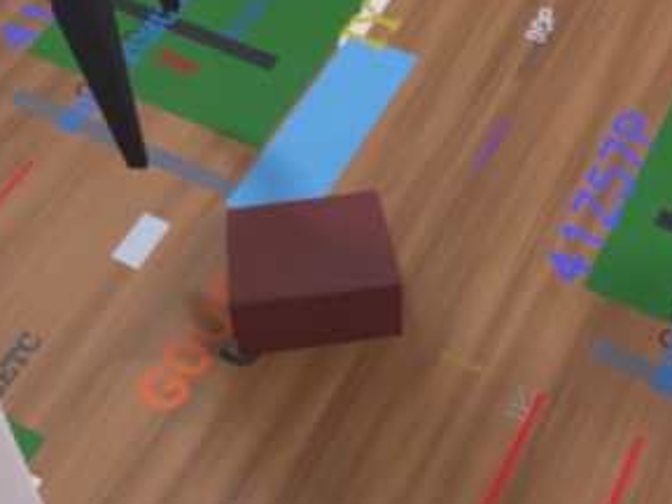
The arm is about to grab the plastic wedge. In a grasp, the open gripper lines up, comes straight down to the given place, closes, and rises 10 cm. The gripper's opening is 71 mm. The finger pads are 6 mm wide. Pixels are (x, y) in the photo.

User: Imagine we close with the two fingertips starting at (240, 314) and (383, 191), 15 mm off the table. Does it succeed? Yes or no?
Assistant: No
